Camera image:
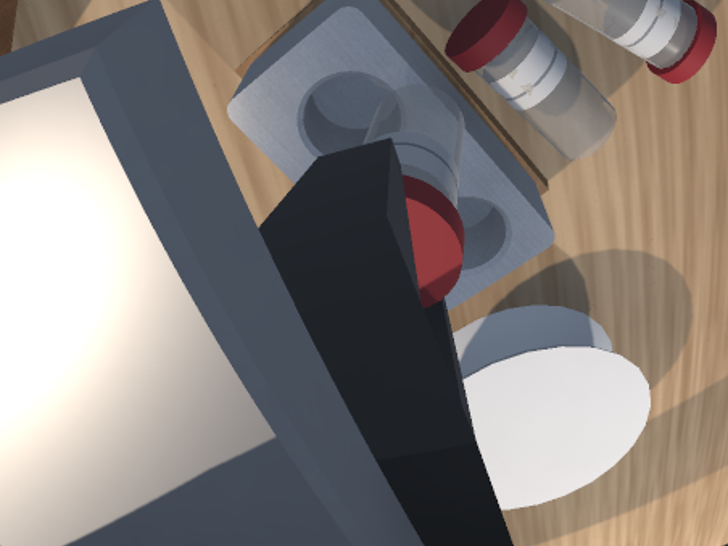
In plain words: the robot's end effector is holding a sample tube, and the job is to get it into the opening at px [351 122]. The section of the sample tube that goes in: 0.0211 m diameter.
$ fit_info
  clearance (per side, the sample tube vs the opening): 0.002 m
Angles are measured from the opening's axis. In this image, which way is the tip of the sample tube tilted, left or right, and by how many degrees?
Right, 9 degrees

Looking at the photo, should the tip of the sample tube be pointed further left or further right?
It should be pointed further left.

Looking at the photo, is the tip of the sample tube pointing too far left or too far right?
It's pointing too far right.

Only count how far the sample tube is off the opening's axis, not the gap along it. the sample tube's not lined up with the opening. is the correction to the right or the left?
to the left

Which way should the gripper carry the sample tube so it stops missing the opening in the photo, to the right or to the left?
It should carry it to the left.

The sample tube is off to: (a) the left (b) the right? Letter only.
b

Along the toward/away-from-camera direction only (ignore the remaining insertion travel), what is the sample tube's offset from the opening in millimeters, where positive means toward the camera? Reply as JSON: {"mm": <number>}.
{"mm": 5.4}
